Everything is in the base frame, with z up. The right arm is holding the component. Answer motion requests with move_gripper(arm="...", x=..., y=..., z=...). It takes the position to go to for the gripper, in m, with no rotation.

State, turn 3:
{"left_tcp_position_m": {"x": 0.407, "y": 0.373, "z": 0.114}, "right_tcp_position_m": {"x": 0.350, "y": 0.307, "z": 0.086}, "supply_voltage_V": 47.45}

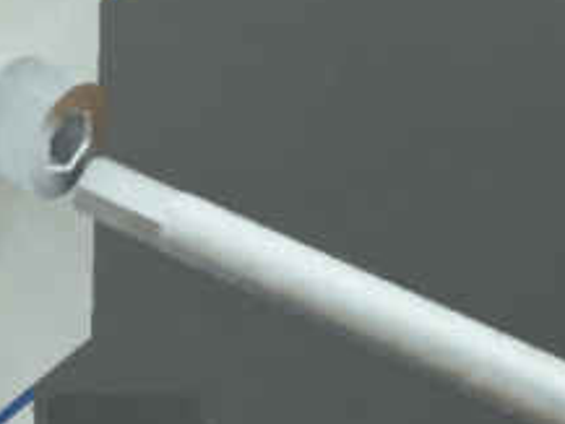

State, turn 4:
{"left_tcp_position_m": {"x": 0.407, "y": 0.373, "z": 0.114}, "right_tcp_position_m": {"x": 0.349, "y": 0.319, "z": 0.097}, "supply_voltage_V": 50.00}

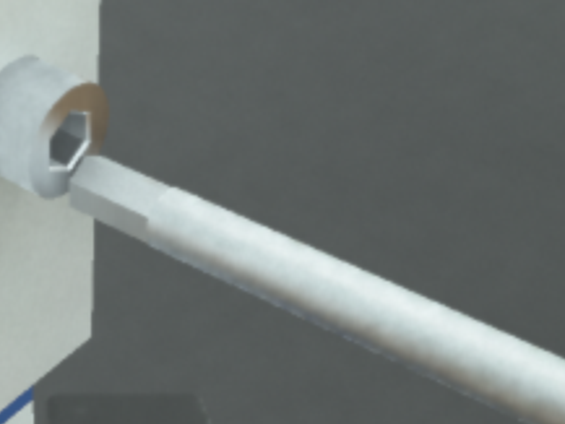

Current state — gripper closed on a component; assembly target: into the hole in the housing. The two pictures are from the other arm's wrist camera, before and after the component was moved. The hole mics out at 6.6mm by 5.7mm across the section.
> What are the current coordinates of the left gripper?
{"x": 0.407, "y": 0.373, "z": 0.114}
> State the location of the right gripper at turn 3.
{"x": 0.350, "y": 0.307, "z": 0.086}
